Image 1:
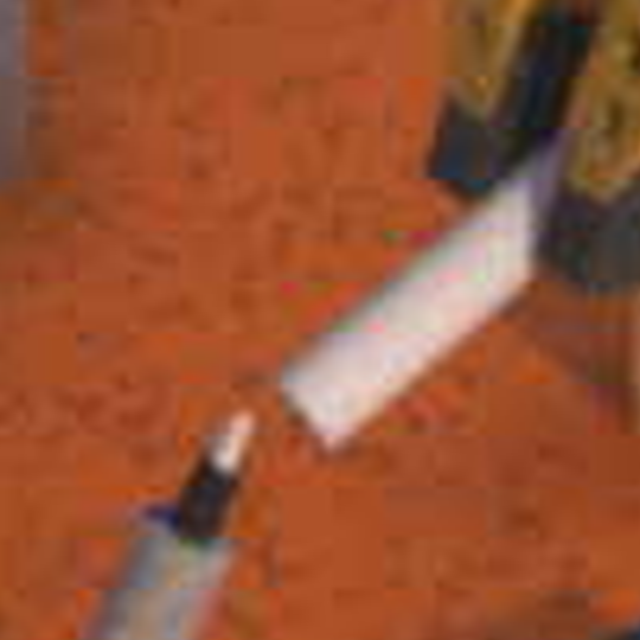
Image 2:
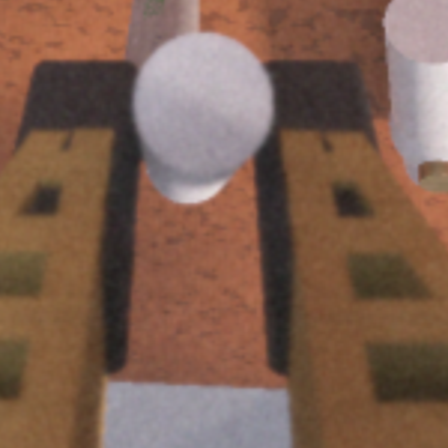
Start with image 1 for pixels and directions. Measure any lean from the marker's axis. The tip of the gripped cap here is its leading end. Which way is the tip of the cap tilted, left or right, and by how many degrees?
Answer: Left, 24 degrees

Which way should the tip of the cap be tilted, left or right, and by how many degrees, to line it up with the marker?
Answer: Right, 24 degrees

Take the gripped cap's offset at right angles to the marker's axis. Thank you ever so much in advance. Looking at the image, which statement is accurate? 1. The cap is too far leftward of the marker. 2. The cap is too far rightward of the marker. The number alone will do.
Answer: 2

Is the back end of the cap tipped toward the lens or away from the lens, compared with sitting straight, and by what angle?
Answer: Away from the lens, 25°
